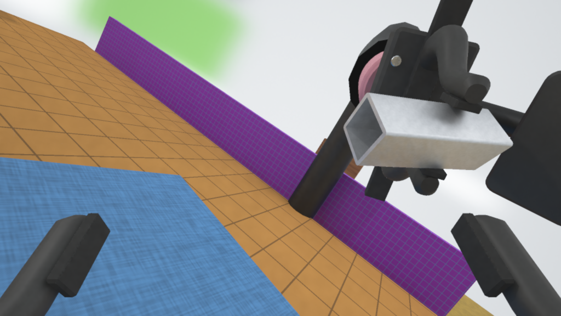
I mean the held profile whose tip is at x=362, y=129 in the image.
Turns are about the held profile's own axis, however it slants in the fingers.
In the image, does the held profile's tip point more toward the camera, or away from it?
Toward

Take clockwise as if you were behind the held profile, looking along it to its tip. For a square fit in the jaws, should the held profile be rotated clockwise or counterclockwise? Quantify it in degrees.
Clockwise, 29°
